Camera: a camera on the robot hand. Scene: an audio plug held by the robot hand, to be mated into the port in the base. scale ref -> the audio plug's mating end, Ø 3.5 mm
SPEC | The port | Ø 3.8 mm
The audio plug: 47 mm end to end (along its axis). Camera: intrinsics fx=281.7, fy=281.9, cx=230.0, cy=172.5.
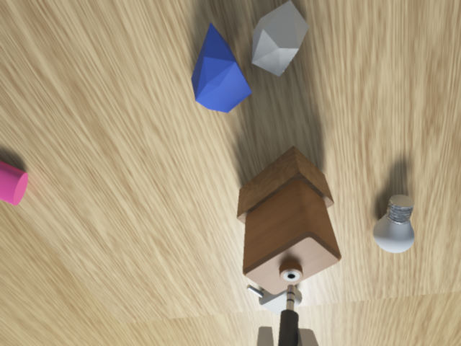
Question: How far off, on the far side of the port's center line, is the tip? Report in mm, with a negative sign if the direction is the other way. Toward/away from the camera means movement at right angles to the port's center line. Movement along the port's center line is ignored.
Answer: +2.7
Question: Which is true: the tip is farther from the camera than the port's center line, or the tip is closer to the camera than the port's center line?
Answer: farther
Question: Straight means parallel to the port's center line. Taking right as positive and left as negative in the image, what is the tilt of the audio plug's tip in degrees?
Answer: 8°
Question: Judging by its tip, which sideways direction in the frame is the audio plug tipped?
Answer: Right
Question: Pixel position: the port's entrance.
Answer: [291, 276]
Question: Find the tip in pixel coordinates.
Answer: [291, 285]
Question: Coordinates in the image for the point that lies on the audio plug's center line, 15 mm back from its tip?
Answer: [289, 316]
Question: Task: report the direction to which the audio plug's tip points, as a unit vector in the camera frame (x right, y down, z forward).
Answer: [0.23, -0.55, 0.81]
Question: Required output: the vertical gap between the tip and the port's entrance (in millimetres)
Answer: 3.2
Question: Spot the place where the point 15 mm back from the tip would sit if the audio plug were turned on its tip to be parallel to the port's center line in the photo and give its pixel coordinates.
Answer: [294, 317]
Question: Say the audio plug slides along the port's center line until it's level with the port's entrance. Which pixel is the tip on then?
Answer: [290, 279]
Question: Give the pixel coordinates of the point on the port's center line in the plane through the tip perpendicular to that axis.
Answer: [292, 282]
